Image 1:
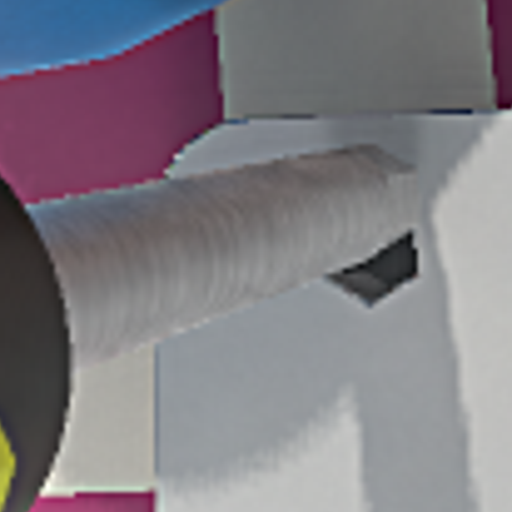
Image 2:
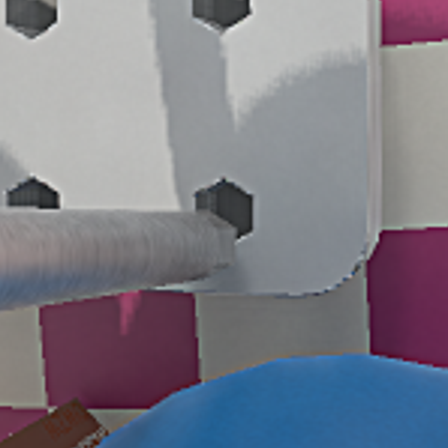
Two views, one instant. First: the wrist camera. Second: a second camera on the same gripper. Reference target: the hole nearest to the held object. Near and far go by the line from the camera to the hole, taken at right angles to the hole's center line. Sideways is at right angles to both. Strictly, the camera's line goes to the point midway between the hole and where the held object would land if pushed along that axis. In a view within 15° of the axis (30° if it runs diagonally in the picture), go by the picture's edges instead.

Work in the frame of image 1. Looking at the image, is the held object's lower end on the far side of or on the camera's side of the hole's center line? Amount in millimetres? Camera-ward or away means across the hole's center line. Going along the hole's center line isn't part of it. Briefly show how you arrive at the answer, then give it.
Image 1: tip at (374, 197), hole at (368, 246)
Image 2: tip at (209, 244), hole at (223, 213)
Let g be the gap along the axis, d the offset away from image 1's camera, and s the offset downward in image 1
s ≈ -4.1 mm
In image 1 it looks -0.7 mm out along the axis: 0.31 g + 0.95 d + 0.04 s = -0.7
In image 2 it looks 3.1 mm out along the axis: 0.29 g - 0.9 d - 0.32 s = 3.1
Solving: g = 2.2 mm, d = -1.3 mm
Answer: 1.3 mm to the camera's side
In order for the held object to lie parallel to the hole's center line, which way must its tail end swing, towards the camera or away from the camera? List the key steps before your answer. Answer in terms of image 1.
If it were straight, the held object would be seen about 18° from end-on
It's seen about 17° from end-on
Its tail end leans 18 - 17 = 1° towards the camera, so its tip points away from the camera
Answer: Away
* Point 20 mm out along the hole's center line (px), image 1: (285, 250)
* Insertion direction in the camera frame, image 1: [0.39, -0.03, 0.92]
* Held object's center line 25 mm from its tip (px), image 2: (142, 249)
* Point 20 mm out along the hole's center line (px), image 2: (178, 228)
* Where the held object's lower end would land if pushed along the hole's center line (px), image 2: (213, 242)
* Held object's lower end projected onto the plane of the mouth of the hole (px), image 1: (382, 198)
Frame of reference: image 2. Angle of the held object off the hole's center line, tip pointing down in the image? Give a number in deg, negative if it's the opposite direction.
5
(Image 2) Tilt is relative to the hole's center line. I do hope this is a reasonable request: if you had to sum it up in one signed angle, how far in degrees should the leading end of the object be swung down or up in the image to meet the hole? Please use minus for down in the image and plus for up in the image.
+5°
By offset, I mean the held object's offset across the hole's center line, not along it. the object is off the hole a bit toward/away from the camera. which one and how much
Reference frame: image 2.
away, 2.7 mm
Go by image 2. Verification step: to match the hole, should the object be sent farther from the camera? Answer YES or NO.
NO
